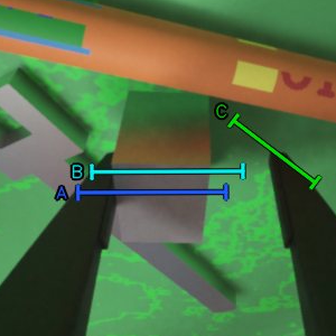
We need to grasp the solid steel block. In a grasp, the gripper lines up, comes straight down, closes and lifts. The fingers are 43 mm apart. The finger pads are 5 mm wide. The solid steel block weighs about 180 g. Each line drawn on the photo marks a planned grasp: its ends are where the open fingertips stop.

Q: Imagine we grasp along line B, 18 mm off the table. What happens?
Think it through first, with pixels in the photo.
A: Open fingertips: (91, 172) and (242, 171)
Way in: clear.
The fingers overlap it by 10 mm from their tips.
Width at the pads: 23 mm
Once gripped, the pads press on it head-on.
Weight: about 180 g
Center of mass: (165, 167), 3 mm horizontally from the middle of where it's gripped
The pads can hold that.
Answer: It's held firmly, and lifts cleanly.
